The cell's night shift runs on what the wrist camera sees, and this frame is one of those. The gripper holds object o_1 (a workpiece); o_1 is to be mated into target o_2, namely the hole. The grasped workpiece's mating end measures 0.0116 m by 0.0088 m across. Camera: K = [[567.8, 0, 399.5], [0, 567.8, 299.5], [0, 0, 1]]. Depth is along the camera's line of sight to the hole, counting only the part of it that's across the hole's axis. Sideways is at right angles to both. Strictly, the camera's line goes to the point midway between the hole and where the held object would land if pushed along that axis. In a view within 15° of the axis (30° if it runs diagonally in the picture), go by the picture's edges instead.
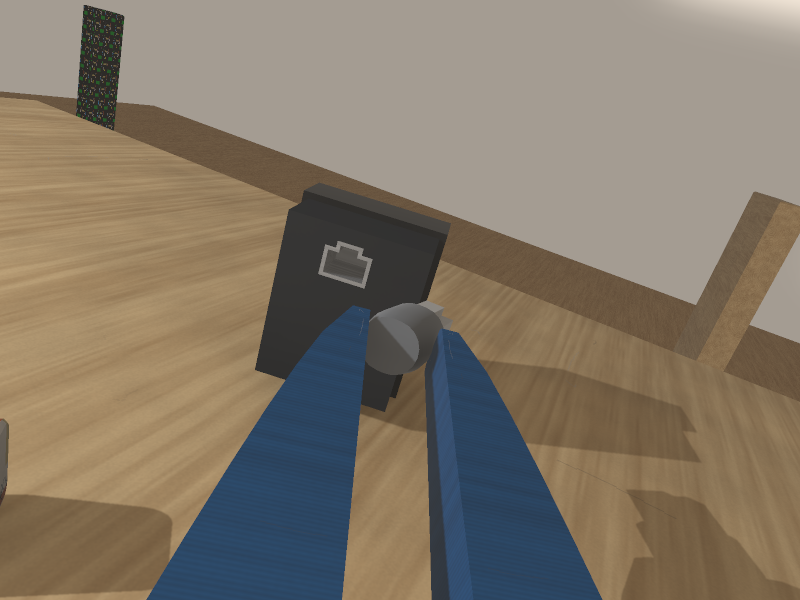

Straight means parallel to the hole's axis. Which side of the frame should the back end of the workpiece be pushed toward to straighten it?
Right
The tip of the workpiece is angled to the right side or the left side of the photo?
It is angled to the right side.
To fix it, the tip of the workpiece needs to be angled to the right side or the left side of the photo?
It needs to be angled to the left side.
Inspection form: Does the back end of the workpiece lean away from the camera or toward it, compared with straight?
The back end leans 8° toward the camera.
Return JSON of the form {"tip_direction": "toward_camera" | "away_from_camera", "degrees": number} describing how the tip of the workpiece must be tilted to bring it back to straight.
{"tip_direction": "toward_camera", "degrees": 8}
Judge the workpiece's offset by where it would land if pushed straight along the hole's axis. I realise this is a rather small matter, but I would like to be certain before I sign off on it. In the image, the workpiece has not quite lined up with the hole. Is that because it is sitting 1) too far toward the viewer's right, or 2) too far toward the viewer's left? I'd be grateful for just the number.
1
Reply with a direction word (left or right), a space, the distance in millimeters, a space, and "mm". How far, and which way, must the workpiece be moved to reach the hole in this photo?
left 28 mm
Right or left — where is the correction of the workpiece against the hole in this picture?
Left
